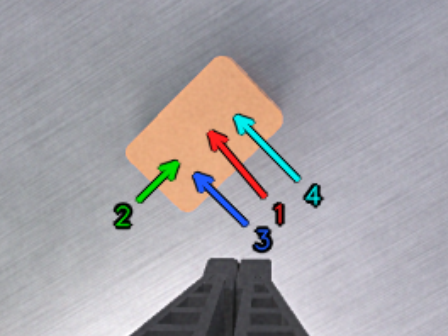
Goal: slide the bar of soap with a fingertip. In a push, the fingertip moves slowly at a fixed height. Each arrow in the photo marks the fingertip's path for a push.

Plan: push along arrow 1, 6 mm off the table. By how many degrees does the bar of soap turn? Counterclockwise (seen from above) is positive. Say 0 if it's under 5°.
0
